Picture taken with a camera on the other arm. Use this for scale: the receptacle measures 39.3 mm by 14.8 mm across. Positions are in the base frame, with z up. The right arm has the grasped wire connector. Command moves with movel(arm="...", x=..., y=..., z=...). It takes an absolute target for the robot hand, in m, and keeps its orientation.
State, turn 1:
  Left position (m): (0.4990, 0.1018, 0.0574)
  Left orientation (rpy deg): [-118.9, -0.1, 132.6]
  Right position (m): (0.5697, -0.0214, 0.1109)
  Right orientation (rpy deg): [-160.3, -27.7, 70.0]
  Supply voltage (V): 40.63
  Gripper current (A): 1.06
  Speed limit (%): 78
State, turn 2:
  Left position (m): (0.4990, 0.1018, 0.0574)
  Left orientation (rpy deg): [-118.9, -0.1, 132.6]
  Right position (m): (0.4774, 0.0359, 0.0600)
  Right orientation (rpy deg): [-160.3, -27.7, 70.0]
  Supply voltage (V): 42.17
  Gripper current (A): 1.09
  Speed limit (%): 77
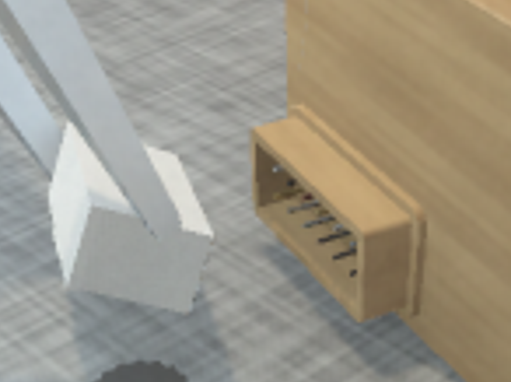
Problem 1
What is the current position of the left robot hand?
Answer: (0.4990, 0.1018, 0.0574)
